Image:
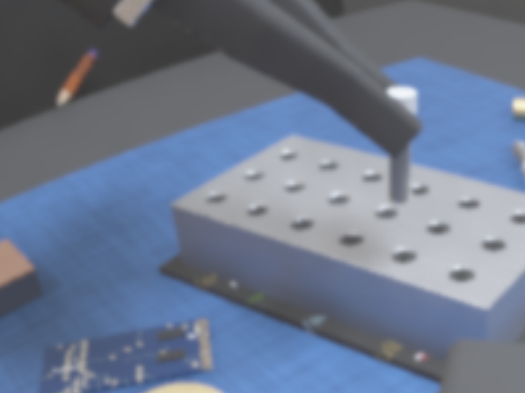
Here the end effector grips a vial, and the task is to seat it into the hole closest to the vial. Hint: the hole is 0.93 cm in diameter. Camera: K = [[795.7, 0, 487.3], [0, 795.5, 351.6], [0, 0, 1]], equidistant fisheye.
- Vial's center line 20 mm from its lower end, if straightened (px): (398, 148)
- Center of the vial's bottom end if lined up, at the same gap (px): (402, 200)
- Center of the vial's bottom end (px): (399, 201)
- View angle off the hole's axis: 59°
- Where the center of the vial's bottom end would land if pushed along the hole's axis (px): (400, 257)
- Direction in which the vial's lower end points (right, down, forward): [-0.07, 0.80, 0.60]
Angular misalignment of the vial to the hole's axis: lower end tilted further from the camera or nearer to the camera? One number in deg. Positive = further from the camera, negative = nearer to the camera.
-1
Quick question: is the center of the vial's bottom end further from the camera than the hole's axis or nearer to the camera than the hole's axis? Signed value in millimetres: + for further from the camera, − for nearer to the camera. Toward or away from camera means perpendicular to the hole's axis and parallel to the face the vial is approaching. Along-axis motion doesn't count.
-0.8
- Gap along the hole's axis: 22.9 mm
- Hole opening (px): (404, 255)
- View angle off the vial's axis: 64°
